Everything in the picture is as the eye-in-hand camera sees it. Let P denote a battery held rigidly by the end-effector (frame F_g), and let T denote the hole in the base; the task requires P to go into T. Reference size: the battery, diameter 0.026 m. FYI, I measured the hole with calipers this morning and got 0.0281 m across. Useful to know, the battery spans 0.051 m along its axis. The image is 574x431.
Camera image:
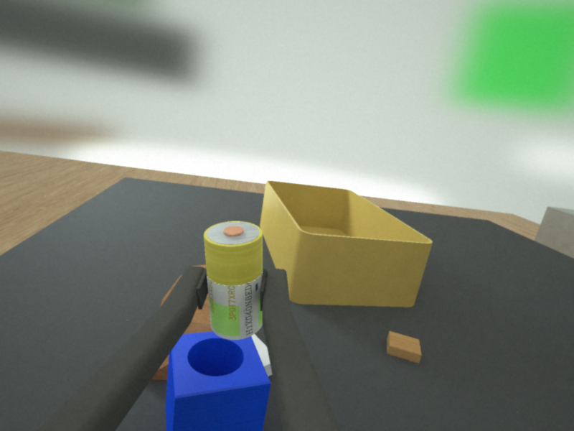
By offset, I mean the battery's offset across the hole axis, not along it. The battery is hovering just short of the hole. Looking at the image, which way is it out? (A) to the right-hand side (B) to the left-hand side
A
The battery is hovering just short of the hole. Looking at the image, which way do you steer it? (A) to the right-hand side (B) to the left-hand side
B
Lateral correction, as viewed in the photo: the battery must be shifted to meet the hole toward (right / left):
Left
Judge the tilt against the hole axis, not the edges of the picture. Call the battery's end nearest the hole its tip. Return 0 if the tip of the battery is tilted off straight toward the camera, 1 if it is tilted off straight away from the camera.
1
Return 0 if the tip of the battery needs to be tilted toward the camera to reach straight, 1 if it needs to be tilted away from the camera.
0
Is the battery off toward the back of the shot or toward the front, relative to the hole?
Toward the back
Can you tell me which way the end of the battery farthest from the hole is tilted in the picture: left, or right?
Left
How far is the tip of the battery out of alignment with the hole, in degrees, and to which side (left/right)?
8 degrees, right
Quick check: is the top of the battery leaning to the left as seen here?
Yes.
